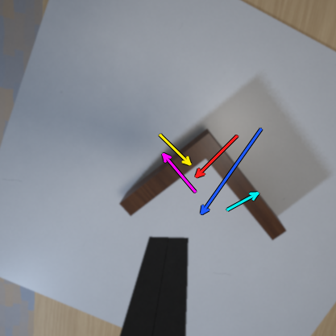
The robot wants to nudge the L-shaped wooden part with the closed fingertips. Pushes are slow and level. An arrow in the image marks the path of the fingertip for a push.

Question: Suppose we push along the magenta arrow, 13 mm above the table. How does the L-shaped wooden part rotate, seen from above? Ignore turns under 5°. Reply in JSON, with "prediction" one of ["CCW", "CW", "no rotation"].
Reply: {"prediction": "CW"}
